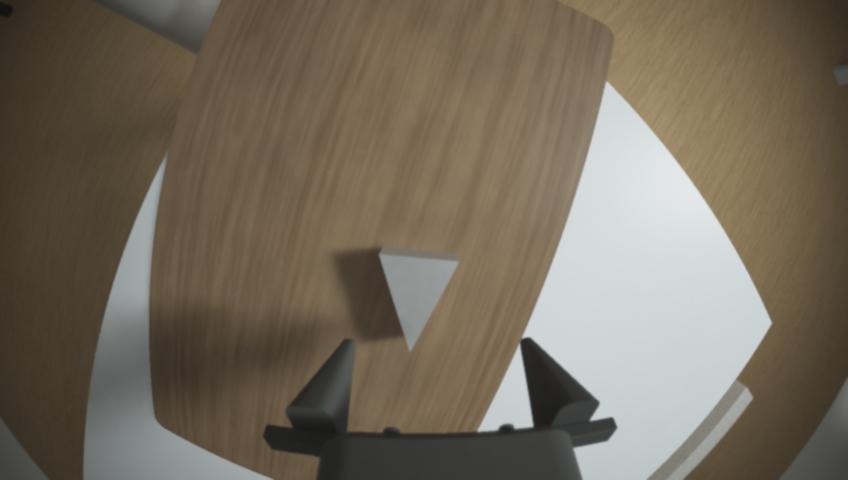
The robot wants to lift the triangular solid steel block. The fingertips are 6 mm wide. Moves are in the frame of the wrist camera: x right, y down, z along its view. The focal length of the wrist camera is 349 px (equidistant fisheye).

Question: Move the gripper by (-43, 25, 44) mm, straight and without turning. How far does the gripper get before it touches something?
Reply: All the way

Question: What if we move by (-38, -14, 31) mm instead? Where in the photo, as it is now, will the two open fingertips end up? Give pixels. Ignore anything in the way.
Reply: (297, 298) and (433, 301)

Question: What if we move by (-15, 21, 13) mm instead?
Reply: (332, 374) and (481, 375)

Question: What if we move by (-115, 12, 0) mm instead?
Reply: (156, 344) and (268, 361)

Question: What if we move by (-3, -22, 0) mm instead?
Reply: (347, 292) and (516, 292)

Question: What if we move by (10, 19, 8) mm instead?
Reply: (381, 377) and (532, 373)

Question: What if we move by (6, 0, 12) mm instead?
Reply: (373, 336) and (526, 334)

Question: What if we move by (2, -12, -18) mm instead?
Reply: (349, 327) and (538, 325)

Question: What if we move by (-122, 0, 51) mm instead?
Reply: (195, 306) and (290, 314)
